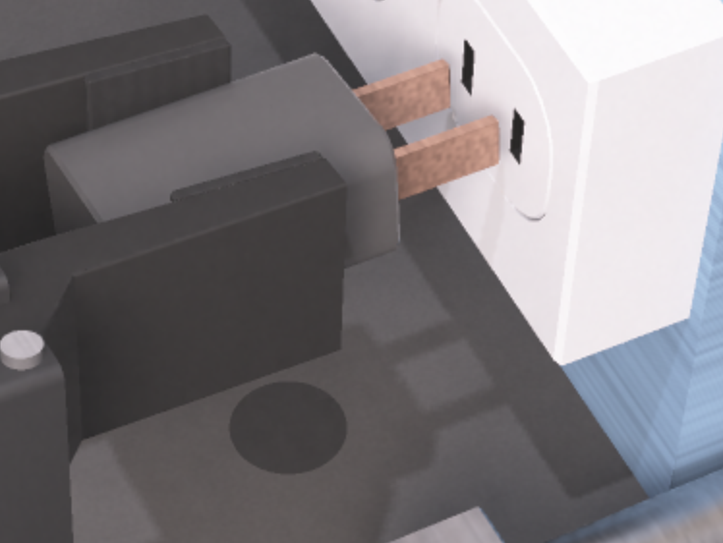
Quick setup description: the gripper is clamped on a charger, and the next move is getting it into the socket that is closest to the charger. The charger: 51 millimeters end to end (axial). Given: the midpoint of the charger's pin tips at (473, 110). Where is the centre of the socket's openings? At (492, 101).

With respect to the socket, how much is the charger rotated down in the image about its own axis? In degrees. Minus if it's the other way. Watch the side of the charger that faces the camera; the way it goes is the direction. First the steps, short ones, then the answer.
Across its tip, its midline runs from (472, 88) to (473, 131)
Matched to the socket, that would run from (474, 91) to (471, 128)
So it's rolled about 9° up in the image
=> -9
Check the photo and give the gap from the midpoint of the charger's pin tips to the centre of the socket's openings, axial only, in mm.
2.4
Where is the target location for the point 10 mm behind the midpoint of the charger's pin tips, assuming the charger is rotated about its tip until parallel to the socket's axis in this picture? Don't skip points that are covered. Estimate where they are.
(398, 136)
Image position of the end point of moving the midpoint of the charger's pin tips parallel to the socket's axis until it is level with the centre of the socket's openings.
(490, 103)
